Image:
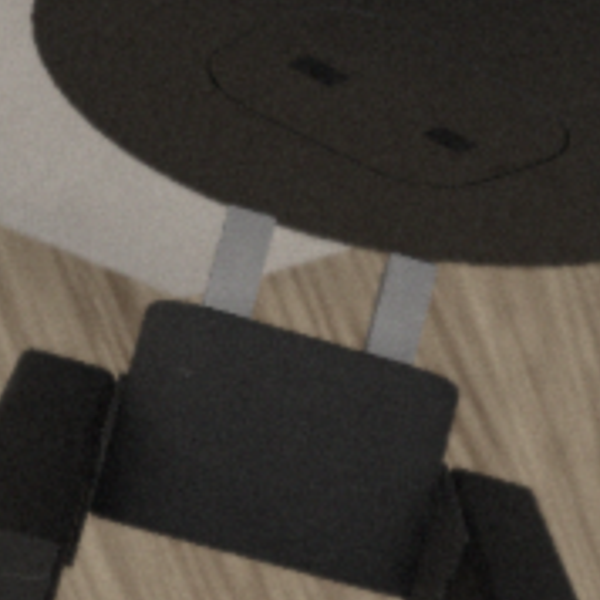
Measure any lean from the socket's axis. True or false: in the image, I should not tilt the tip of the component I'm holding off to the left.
False

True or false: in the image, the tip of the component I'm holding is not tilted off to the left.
True

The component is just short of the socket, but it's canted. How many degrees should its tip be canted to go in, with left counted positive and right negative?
+2°

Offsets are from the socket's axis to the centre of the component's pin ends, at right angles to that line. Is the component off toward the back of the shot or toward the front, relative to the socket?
Toward the back

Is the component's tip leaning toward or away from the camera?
It's leaning toward the camera.

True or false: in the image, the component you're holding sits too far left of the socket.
True

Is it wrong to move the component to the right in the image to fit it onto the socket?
No
